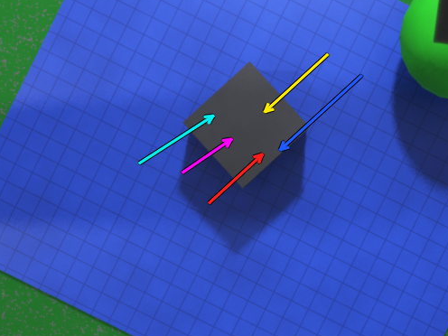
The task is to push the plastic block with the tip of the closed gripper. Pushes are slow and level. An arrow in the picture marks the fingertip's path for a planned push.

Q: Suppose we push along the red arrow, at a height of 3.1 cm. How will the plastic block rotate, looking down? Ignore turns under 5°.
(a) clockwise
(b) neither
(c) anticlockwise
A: c
